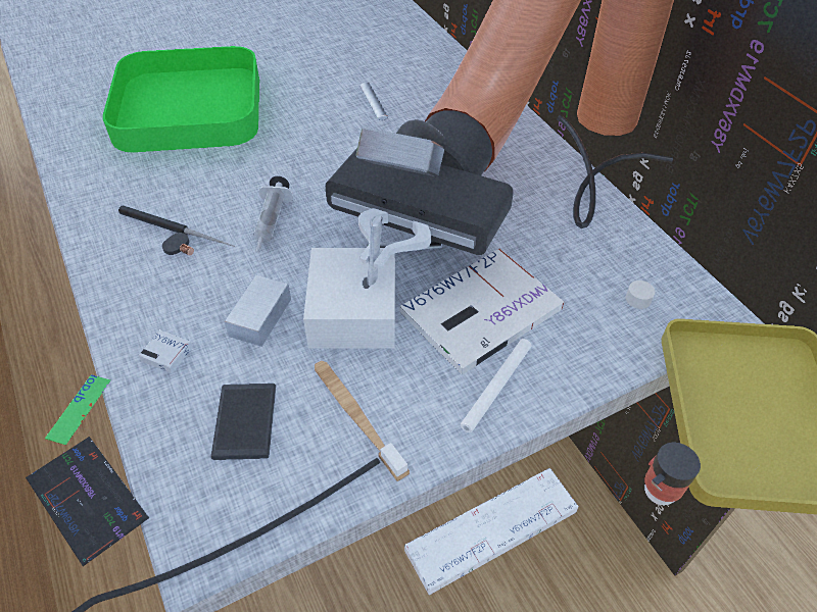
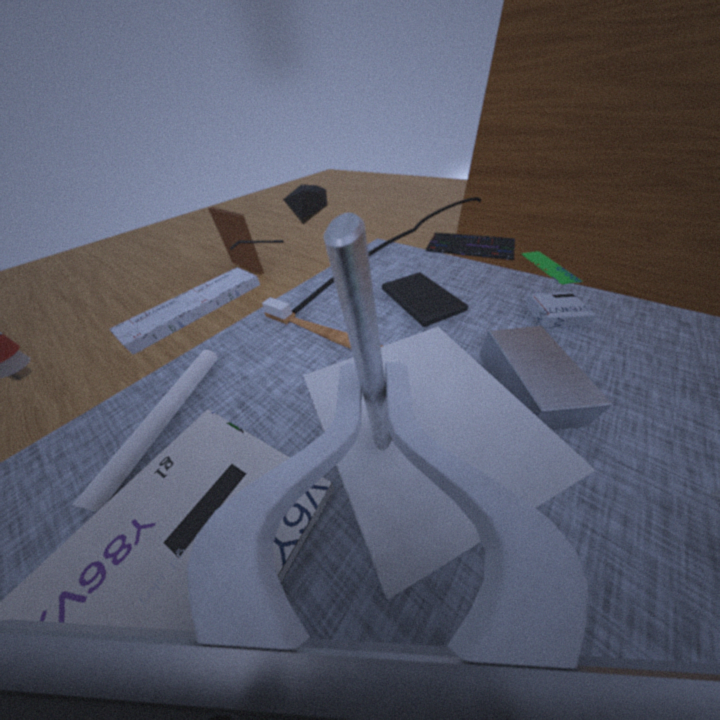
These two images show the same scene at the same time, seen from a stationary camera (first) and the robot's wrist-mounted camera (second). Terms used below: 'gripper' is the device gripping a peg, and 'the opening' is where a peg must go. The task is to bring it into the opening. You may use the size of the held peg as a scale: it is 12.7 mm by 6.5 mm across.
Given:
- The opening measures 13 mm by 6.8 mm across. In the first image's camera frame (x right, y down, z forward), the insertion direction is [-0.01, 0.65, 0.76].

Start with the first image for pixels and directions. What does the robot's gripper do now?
Tilt the peg's tail end 5° left and 2° farther from the camera, pivoting on its tip. Roll it 27° counterclockwise, as seen from its tail end. Move the peg 4.6 mm left and 1.3 mm closer to the camera. Then guide it straight in.
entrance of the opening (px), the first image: (366, 282)
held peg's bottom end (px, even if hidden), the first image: (372, 280)
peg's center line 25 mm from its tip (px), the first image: (373, 260)
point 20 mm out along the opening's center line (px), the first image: (365, 265)
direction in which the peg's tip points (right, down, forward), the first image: [-0.09, 0.62, 0.78]
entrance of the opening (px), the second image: (391, 426)
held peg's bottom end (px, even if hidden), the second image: (382, 434)
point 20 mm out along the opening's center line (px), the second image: (393, 393)
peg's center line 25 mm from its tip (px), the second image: (375, 392)
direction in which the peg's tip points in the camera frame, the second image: [0.16, 0.68, 0.71]
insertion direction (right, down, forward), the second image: [0.07, 0.69, 0.72]
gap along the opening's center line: 0.4 mm
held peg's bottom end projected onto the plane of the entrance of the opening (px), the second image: (382, 434)
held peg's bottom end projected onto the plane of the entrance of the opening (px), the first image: (372, 281)

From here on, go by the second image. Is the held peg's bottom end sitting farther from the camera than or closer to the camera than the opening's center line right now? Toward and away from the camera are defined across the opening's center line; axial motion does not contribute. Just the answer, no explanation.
closer
